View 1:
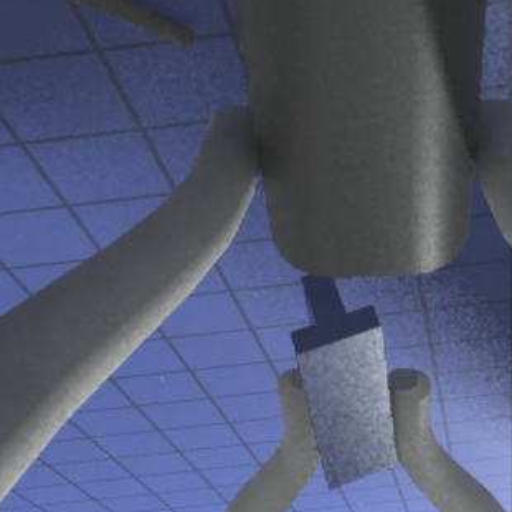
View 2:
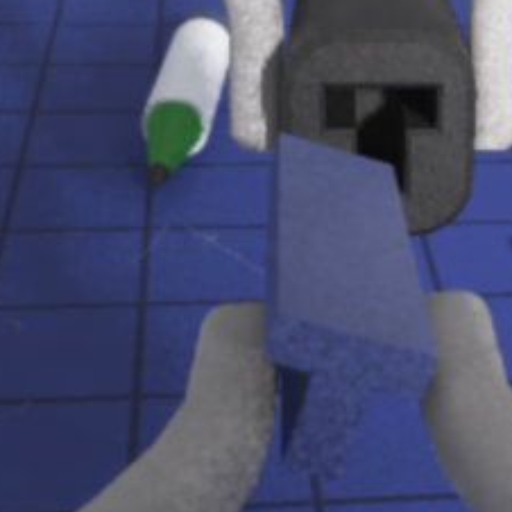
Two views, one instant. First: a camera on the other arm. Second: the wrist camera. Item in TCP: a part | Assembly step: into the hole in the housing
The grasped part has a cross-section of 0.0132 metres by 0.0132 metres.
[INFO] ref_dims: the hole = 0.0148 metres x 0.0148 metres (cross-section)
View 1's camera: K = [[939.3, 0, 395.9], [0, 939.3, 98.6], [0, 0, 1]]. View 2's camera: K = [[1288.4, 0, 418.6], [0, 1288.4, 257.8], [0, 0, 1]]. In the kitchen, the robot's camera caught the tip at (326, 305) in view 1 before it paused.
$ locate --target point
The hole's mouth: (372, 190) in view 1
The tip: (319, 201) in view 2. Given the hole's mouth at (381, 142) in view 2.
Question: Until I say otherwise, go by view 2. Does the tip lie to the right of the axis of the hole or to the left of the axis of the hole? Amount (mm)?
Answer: left, 7.7 mm
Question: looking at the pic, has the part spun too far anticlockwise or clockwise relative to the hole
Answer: clockwise
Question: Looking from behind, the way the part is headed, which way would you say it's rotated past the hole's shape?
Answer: Clockwise.
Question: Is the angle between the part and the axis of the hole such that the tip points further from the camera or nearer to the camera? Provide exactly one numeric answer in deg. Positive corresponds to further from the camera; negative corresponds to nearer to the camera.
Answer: 1
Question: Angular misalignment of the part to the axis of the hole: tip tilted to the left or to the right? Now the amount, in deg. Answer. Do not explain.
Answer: left, 2°
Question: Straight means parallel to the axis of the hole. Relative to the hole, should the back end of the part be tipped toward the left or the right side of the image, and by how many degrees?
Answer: Toward the left side, 2 degrees
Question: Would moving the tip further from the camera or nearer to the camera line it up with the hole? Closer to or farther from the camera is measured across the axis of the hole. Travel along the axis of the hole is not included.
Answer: further
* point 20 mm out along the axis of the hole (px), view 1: (376, 274)
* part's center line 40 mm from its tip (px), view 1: (349, 427)
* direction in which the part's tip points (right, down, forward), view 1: [-0.05, -0.71, -0.70]
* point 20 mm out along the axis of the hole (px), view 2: (385, 196)
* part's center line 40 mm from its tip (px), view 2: (330, 364)
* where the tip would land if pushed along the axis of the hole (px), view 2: (322, 131)
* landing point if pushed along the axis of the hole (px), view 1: (315, 200)
